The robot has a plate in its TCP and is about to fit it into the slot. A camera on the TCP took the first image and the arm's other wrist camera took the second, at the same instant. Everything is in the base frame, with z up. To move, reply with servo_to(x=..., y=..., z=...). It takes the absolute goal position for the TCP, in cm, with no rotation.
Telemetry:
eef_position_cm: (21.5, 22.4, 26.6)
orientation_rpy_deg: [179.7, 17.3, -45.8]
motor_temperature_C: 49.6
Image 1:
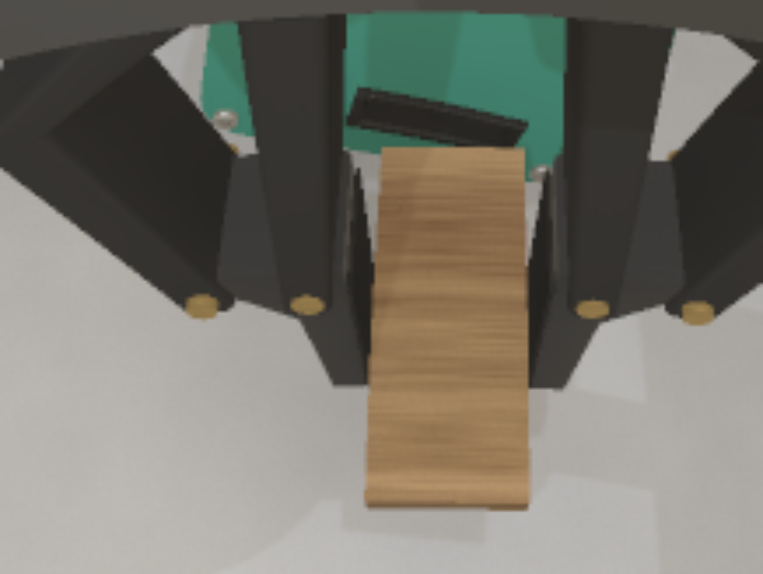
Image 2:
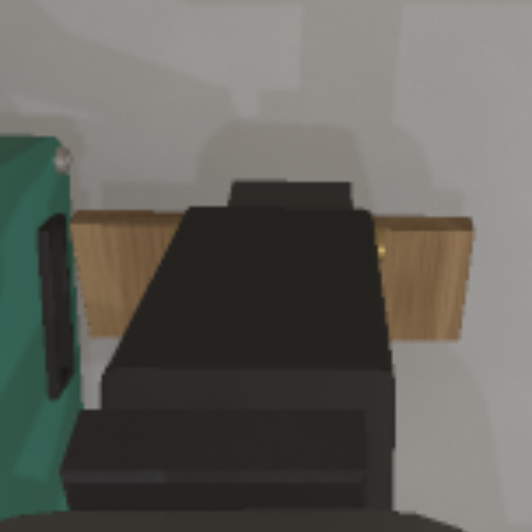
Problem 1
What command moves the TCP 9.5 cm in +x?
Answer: servo_to(x=31.0, y=22.4, z=26.6)
